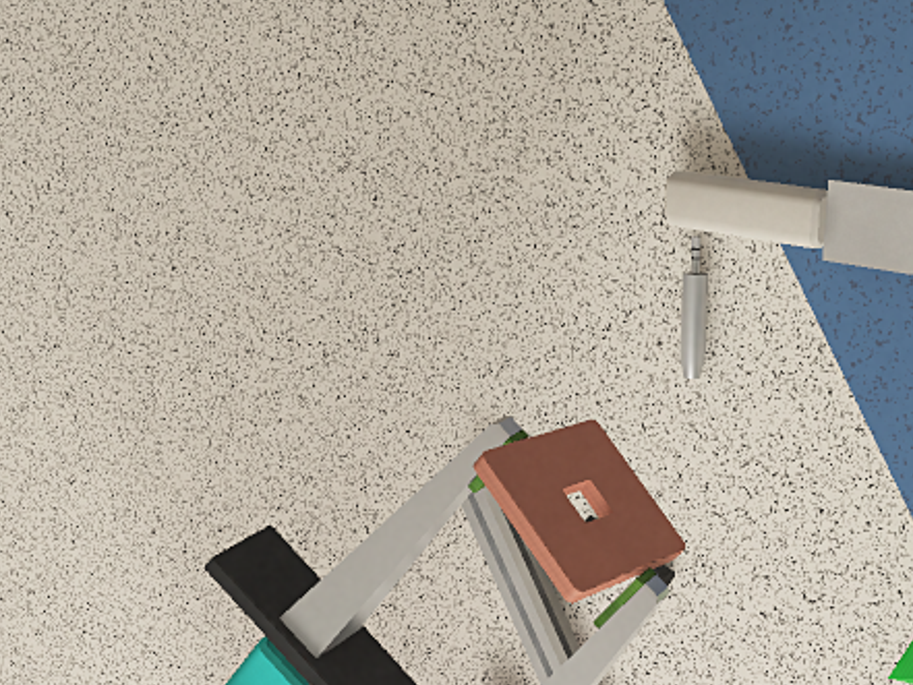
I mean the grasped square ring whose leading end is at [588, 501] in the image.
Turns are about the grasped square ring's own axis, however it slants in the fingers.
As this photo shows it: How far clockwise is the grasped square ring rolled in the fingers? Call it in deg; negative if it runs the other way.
11
